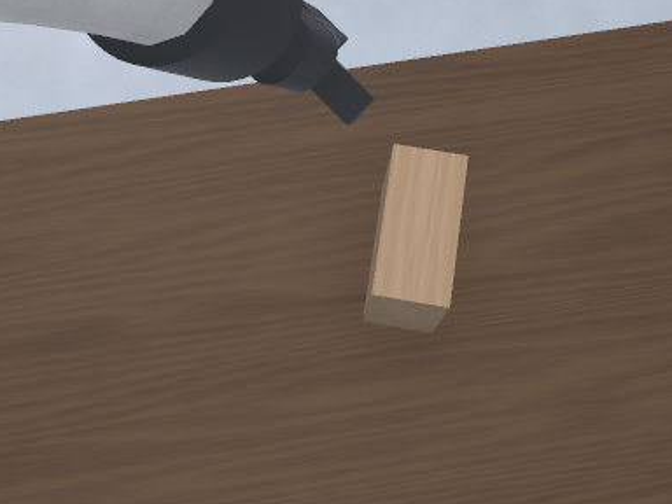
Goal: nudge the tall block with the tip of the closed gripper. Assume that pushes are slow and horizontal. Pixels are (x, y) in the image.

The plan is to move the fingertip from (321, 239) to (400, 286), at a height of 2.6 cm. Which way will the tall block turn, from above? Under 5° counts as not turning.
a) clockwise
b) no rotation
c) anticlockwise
c
